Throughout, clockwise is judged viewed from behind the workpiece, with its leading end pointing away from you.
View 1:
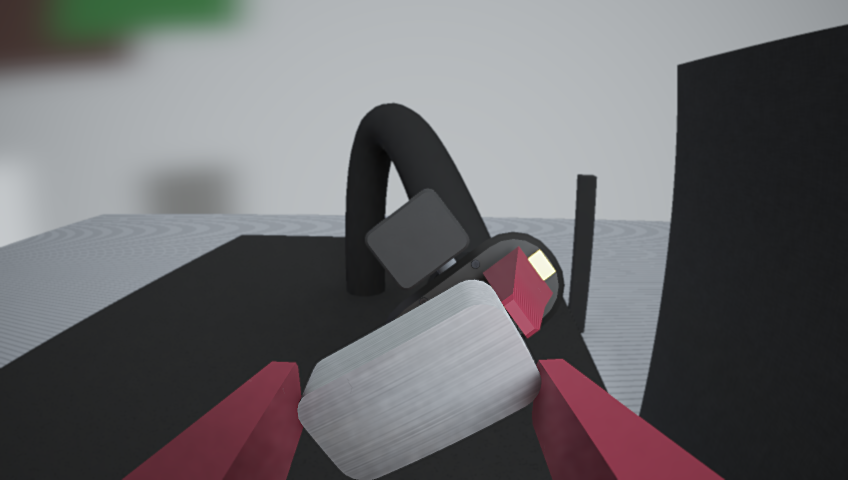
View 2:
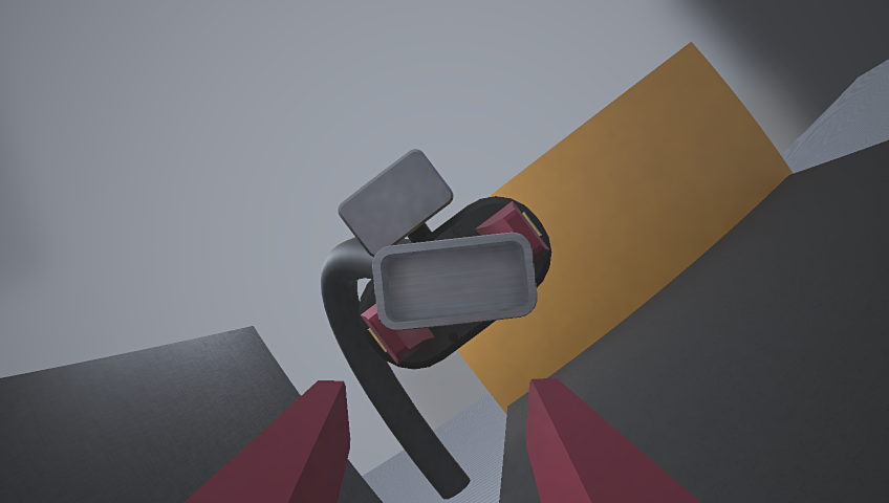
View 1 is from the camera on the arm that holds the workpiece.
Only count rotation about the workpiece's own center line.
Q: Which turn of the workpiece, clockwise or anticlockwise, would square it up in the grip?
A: Clockwise
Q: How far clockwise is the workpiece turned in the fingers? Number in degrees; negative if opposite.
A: -30.7
